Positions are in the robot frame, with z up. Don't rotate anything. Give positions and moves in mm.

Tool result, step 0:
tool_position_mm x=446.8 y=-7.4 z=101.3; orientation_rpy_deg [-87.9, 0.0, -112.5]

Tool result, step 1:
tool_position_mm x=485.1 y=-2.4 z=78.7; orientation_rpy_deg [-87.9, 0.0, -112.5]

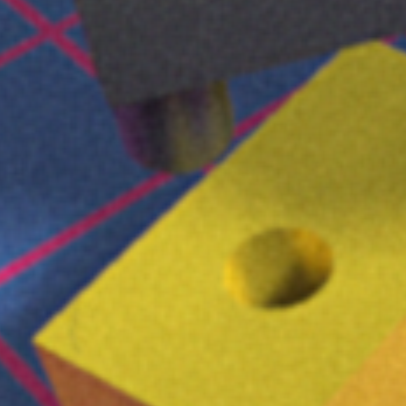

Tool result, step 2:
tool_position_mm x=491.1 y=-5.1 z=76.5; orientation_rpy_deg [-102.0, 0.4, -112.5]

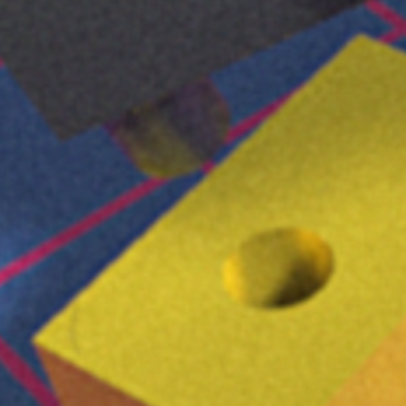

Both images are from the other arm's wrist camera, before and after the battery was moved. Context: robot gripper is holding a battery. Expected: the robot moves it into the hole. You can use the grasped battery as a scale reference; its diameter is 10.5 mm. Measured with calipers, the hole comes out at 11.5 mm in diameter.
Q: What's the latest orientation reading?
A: [-102.0, 0.4, -112.5]
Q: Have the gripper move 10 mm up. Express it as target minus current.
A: x=0.0 y=0.0 z=10.0
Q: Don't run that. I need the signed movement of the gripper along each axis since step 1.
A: x=6.0 y=-2.7 z=-2.2
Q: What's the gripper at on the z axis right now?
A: 76.5 mm
